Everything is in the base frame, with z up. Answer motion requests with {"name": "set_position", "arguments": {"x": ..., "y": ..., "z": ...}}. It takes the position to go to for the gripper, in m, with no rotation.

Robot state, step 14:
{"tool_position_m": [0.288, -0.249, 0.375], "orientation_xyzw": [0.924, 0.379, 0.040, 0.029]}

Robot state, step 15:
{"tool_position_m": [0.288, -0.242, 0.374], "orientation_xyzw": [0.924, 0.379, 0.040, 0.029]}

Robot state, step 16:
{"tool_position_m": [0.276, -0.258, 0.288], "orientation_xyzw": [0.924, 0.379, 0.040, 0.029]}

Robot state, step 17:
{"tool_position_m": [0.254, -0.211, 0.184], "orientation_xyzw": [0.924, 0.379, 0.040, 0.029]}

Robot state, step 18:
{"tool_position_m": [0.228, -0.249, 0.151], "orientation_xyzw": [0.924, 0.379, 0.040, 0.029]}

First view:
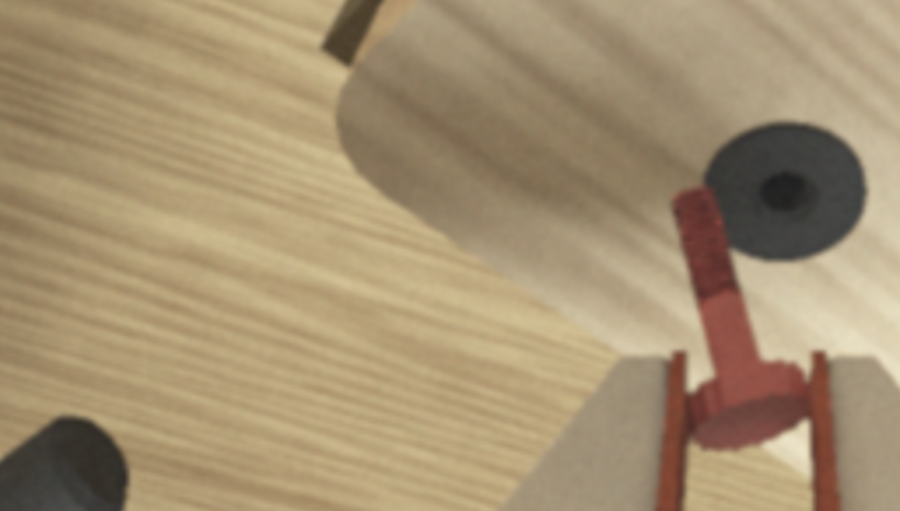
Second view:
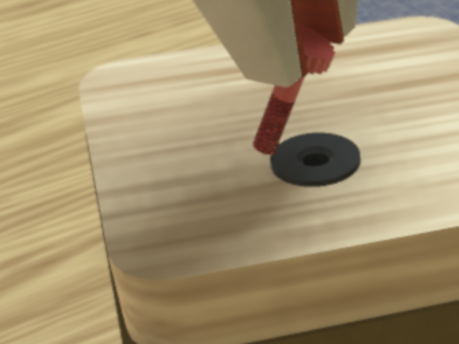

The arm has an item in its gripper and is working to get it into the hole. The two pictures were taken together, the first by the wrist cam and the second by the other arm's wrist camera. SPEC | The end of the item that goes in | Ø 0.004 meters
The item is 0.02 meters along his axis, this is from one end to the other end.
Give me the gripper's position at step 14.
[0.288, -0.249, 0.375]
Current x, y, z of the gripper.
[0.228, -0.249, 0.151]
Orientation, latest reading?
[0.924, 0.379, 0.040, 0.029]
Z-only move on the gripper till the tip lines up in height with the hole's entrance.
{"name": "set_position", "arguments": {"x": 0.228, "y": -0.249, "z": 0.146}}
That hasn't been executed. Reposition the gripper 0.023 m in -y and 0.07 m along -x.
{"name": "set_position", "arguments": {"x": 0.158, "y": -0.272, "z": 0.151}}
